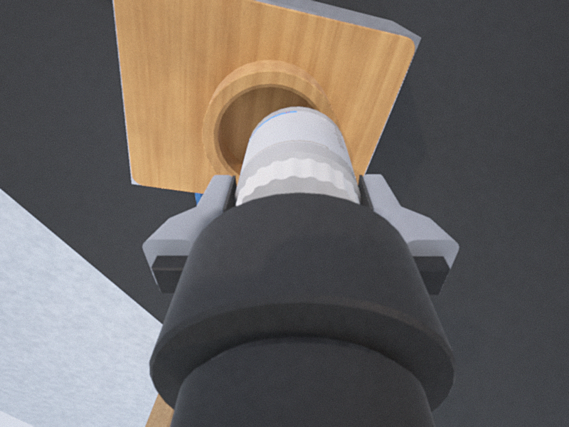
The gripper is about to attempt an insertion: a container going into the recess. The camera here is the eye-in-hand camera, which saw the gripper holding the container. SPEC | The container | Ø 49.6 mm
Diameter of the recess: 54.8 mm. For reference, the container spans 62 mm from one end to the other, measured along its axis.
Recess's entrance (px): (270, 142)
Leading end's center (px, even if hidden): (296, 153)
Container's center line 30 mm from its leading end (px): (296, 184)
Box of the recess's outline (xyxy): [217, 88, 322, 186]
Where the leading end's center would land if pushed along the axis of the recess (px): (295, 148)
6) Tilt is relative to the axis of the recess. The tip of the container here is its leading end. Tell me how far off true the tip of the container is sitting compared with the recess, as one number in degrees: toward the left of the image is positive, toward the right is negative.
-4°
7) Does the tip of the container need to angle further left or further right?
Further left
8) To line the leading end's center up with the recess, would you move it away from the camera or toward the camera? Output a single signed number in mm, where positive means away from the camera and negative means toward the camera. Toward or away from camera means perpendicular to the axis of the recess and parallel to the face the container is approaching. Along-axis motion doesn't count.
-5
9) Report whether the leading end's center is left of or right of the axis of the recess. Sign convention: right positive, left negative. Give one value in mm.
13
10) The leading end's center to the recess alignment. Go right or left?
Left
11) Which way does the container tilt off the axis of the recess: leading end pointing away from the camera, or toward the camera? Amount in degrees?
Away, 1°
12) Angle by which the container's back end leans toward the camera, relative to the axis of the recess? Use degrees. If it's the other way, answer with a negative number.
1
